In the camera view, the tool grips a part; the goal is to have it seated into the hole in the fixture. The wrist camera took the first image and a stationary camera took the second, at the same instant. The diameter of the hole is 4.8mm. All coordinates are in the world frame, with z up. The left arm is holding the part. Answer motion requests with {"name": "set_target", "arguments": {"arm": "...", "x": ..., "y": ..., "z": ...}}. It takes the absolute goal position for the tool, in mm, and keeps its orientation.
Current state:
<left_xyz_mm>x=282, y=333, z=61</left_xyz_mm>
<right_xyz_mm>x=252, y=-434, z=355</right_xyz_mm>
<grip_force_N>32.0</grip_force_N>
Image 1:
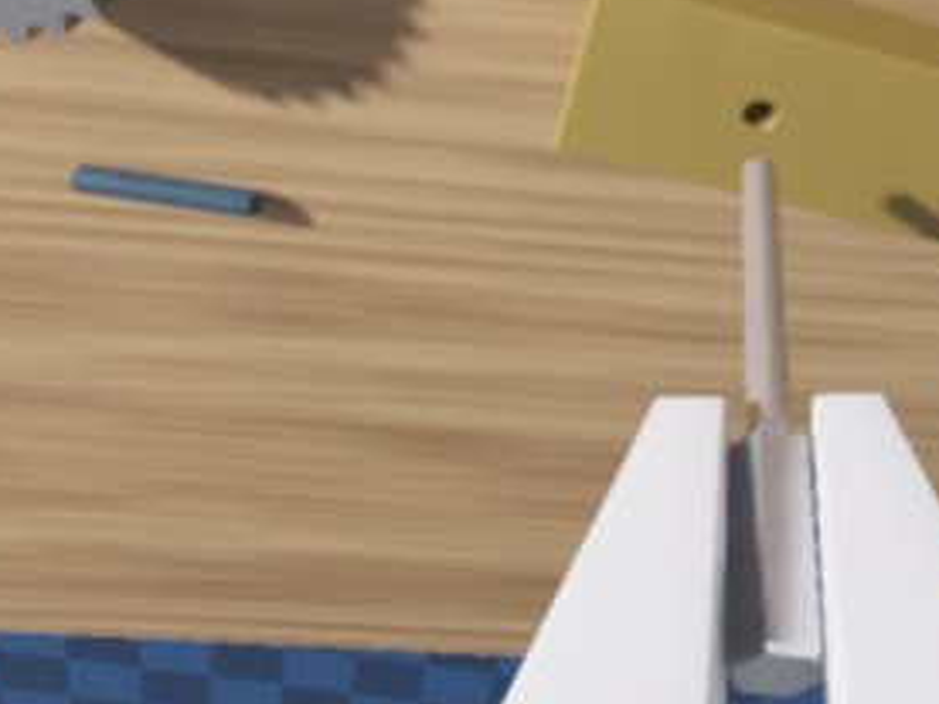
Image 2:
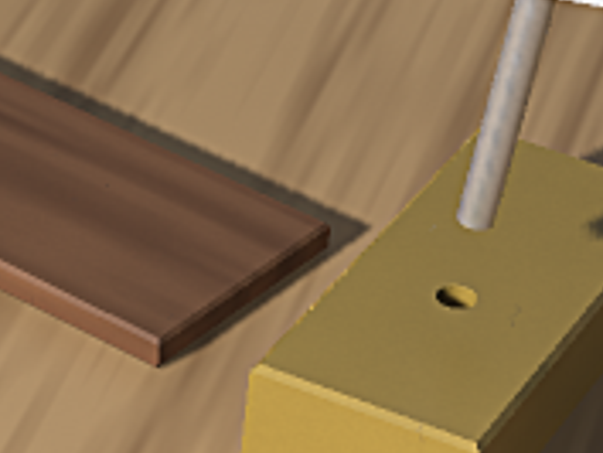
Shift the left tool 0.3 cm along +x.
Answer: {"name": "set_target", "arguments": {"arm": "left", "x": 285, "y": 333, "z": 61}}
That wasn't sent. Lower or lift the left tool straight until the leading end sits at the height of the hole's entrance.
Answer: {"name": "set_target", "arguments": {"arm": "left", "x": 282, "y": 333, "z": 50}}
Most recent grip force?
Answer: 32.0 N
